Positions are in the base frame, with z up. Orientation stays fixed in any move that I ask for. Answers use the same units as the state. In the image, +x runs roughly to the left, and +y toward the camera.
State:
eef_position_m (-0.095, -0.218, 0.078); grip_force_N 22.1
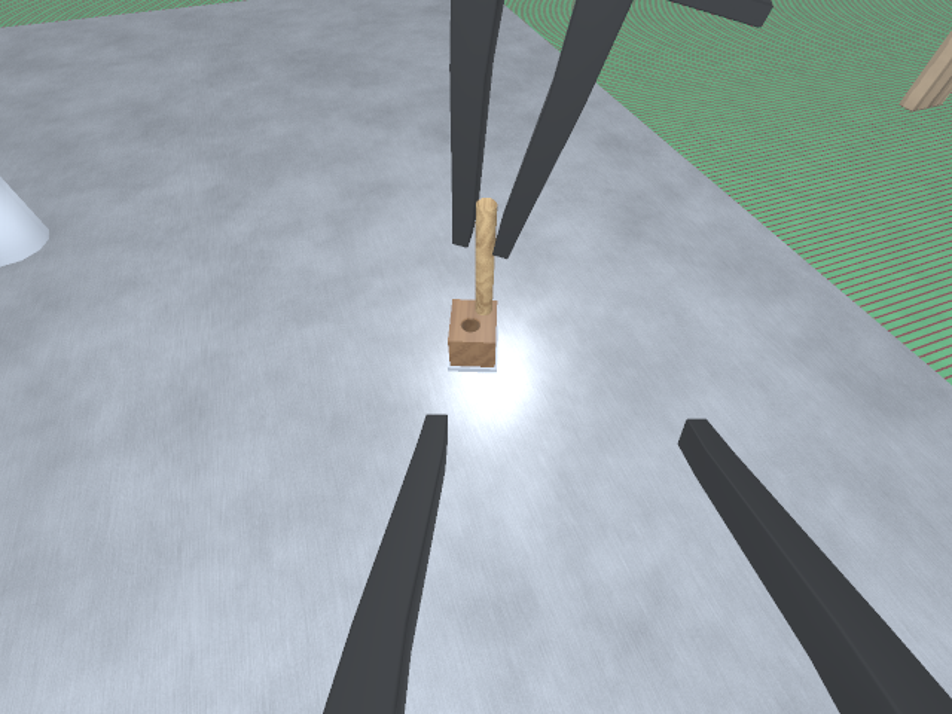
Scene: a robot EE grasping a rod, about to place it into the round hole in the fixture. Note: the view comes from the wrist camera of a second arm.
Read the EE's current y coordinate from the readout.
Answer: -0.218
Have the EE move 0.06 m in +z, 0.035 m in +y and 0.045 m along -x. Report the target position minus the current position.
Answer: (-0.045, 0.035, 0.060)
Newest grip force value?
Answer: 22.1 N
